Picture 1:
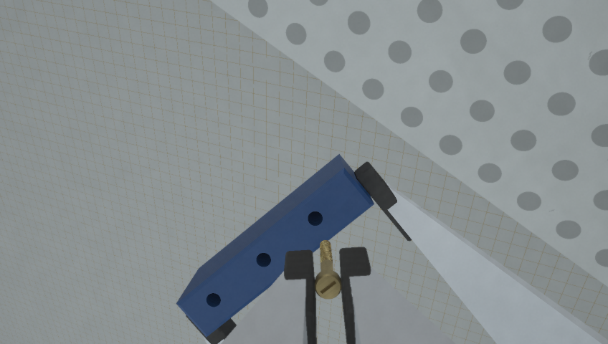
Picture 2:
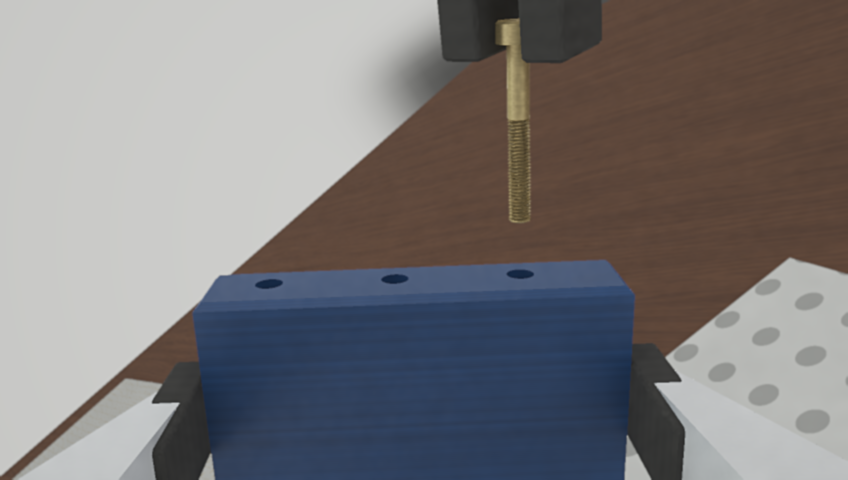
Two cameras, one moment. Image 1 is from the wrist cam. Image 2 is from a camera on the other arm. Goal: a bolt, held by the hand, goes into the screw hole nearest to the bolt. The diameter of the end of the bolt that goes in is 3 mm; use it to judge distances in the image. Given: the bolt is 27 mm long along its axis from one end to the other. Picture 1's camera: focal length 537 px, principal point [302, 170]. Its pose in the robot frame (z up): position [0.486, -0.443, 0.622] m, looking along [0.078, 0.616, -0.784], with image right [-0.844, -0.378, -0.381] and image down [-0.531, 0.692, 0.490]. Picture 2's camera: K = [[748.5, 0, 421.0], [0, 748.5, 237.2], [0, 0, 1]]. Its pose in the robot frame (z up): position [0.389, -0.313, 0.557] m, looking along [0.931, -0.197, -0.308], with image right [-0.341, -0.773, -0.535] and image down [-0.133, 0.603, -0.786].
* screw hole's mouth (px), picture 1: [315, 218]
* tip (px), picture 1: [325, 245]
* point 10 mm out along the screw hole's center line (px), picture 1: [315, 227]
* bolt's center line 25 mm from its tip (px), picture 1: [327, 283]
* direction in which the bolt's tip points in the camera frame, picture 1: [0.02, -0.20, 0.98]
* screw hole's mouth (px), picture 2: [520, 274]
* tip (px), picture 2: [519, 219]
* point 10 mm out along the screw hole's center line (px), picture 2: [520, 209]
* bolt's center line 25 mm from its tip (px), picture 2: [517, 35]
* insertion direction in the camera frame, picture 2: [0.03, 0.95, 0.30]
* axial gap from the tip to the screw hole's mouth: 10.0 mm
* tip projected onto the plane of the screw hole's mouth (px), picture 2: [519, 286]
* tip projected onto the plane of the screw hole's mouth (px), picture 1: [324, 234]
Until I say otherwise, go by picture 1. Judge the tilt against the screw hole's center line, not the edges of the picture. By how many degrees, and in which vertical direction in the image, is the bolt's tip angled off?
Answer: 2° up
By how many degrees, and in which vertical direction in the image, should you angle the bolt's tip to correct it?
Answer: 2° down
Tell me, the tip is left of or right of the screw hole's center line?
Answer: right
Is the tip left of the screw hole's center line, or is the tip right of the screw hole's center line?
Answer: right
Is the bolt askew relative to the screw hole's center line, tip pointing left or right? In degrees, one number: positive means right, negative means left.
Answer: 0
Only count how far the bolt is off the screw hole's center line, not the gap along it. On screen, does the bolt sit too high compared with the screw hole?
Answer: No
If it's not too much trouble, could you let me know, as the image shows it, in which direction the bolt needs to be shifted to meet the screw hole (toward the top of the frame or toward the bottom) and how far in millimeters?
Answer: Toward the top of the frame, 4.6 mm
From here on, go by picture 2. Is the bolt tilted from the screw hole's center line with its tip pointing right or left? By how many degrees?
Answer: right, 1°
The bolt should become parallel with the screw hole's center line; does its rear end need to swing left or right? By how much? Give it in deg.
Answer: right, 1°
